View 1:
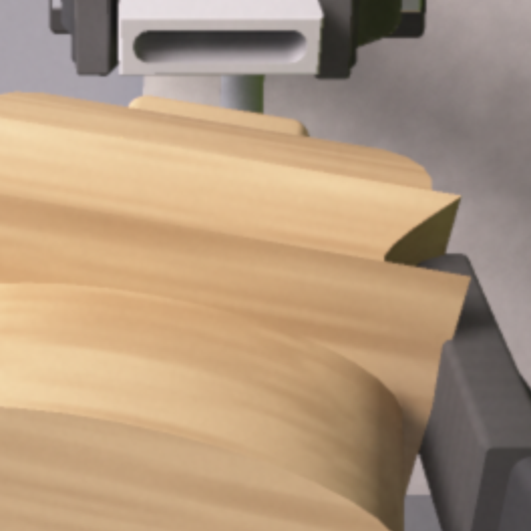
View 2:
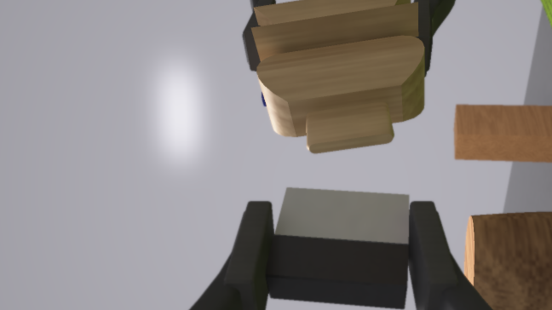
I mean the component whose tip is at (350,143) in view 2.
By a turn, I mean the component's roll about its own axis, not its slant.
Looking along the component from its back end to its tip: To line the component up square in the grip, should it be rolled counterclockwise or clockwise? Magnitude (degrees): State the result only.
6 degrees counterclockwise
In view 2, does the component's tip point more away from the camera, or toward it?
Toward
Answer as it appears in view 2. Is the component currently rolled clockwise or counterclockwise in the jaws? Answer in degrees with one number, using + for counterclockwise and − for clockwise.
6
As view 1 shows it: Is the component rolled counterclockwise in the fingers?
No
